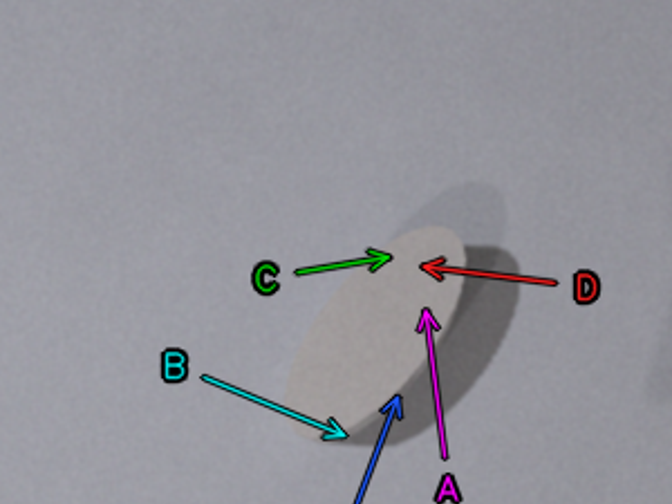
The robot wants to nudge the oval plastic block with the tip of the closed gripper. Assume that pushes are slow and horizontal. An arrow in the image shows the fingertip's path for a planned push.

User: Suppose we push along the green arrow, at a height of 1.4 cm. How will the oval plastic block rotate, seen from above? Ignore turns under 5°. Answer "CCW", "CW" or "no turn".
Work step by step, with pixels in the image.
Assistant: The push goes from (297, 272) to (388, 257).
In the image, it goes mostly right.
The center of mass is at (378, 335).
The push's line passes above the center of mass.
Pushing right, above the center of mass, turns it clockwise.
Answer: CW
